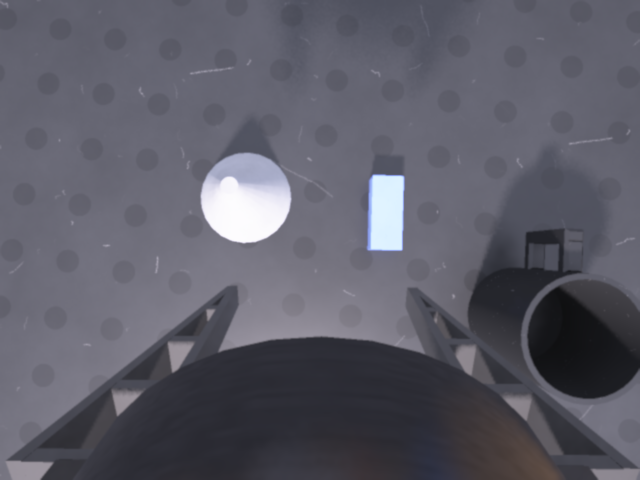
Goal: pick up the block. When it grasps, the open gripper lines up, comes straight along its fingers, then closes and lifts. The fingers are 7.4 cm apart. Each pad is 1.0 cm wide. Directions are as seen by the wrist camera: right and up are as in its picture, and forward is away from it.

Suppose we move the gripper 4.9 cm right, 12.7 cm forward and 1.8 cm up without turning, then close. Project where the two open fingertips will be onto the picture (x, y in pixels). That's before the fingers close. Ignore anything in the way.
[336, 248] and [428, 249]

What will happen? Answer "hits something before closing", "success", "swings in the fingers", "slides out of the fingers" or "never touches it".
success

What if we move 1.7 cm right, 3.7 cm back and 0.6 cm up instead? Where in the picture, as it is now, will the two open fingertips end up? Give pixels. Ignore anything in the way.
[262, 296] and [483, 298]

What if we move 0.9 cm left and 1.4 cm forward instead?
[226, 291] and [380, 292]
